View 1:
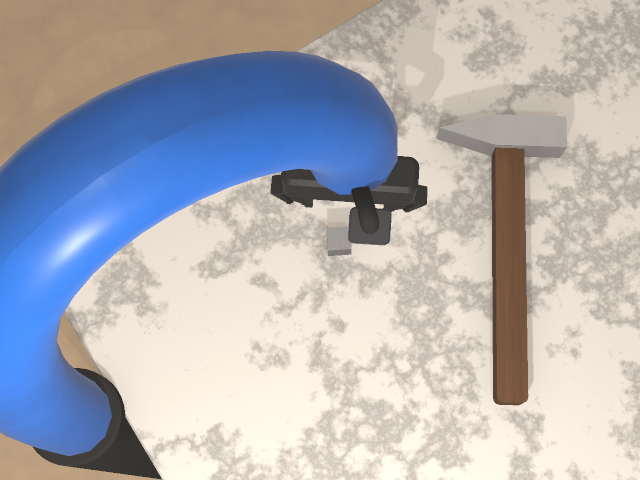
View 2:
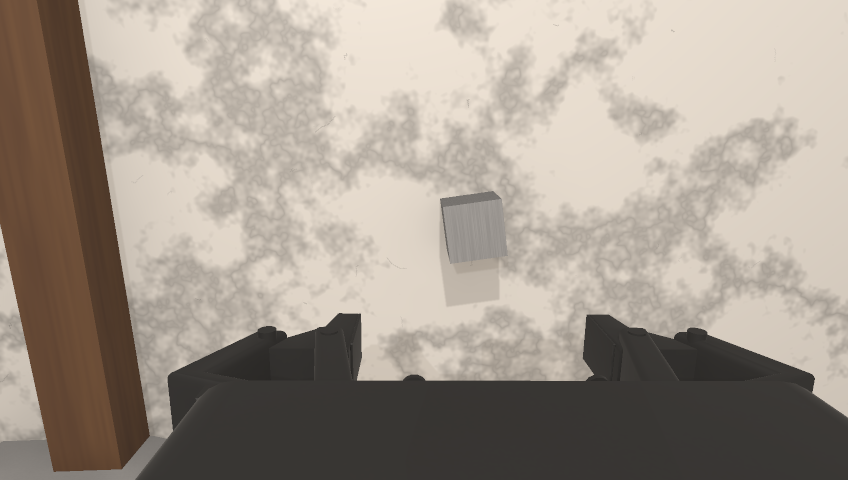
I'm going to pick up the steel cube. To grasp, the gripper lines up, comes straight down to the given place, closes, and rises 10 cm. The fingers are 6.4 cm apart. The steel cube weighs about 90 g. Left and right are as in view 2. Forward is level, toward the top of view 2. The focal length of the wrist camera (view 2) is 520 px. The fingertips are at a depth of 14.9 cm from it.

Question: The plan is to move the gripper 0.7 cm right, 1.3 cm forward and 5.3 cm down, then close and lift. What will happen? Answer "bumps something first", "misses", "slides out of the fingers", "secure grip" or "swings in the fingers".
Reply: misses
